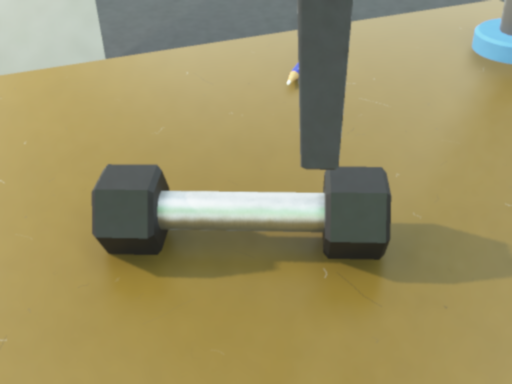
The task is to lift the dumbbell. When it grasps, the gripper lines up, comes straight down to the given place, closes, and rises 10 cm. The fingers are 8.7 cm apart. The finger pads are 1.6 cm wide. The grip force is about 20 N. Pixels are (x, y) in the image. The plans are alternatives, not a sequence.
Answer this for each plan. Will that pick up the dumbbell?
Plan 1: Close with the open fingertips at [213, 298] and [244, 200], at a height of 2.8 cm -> No.
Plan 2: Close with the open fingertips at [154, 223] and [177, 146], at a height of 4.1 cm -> No.
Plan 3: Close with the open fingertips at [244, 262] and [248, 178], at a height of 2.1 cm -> Yes.
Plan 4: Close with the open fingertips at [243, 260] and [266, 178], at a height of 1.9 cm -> Yes.
